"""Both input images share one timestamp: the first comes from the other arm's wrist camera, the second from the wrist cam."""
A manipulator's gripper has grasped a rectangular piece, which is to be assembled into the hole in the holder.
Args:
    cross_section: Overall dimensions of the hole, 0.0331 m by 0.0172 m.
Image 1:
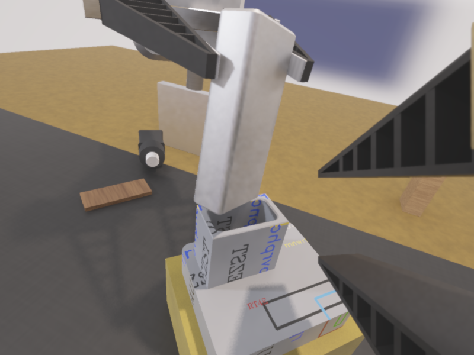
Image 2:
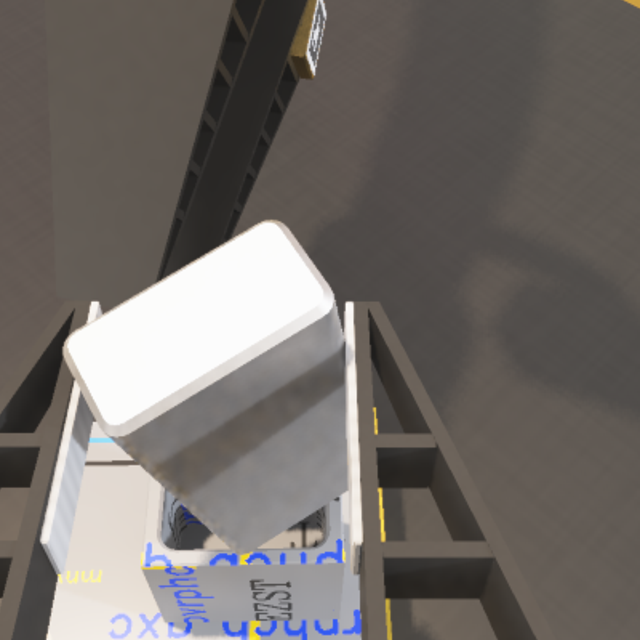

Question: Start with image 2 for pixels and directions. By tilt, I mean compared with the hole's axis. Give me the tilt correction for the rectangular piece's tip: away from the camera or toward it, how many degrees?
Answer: Toward the camera, 9°
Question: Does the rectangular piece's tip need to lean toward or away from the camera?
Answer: It needs to lean toward the camera.
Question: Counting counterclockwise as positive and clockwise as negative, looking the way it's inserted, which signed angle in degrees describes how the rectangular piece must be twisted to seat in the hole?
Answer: -29°
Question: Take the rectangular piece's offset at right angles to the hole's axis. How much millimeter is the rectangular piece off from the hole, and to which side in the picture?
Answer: 9.5 mm to the right
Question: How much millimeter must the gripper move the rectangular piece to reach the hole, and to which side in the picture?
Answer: 9.5 mm to the left
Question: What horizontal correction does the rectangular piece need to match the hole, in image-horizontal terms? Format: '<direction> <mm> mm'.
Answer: left 9.5 mm
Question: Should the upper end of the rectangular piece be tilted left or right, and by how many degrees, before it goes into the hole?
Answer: Right, 9 degrees
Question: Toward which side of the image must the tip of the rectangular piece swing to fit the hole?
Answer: Left
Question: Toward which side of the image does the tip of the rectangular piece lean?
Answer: Right
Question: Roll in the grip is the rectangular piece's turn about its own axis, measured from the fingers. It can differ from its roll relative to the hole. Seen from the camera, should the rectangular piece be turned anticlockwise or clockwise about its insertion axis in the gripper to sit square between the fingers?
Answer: Clockwise
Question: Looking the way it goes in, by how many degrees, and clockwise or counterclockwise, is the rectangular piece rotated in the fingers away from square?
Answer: It's rotated 31° counterclockwise away from square.
